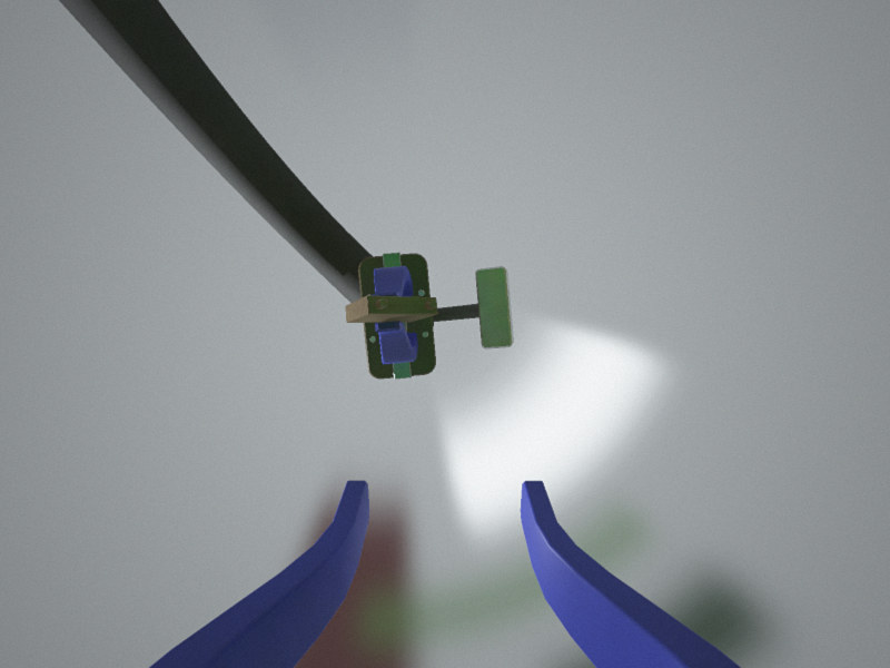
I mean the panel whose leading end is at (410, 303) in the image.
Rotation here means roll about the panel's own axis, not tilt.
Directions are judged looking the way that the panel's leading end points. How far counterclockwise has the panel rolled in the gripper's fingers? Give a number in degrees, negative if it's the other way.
4

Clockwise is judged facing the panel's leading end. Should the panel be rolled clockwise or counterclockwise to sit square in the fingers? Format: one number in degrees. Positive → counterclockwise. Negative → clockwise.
4

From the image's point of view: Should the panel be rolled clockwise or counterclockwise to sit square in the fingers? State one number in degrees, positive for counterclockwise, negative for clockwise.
4

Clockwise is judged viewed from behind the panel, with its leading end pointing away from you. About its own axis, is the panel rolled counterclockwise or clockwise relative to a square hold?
Counterclockwise
